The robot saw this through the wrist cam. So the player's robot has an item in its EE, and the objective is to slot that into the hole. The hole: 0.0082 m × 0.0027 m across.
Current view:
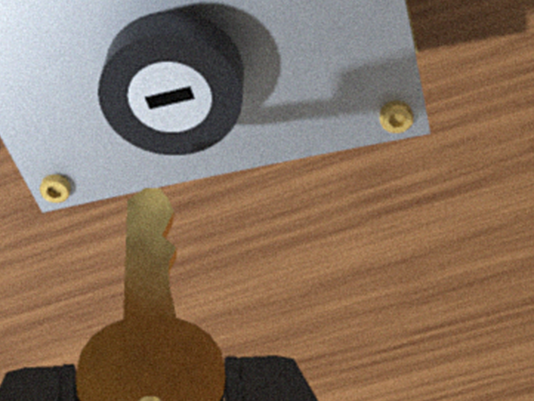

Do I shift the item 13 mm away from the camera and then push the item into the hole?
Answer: No. That move goes the wrong way. Swing the item's tail end 6° left, pivoting on its tip. Turn it 18° counterclockwise, as seen from its tail end. Move the item 13 mm towards the camera. Then push it straight in.
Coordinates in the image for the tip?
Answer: x=151, y=193
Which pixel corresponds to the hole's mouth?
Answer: x=169, y=97
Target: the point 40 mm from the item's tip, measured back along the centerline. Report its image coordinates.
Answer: x=150, y=385
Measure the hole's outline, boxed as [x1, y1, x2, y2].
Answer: [143, 85, 195, 109]
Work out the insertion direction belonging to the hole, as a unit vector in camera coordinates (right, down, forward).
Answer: [0.09, -0.72, 0.69]
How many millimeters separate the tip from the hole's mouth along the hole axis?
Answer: 9 mm
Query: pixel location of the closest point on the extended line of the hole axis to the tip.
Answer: x=164, y=130
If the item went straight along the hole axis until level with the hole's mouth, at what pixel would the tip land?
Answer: x=157, y=159
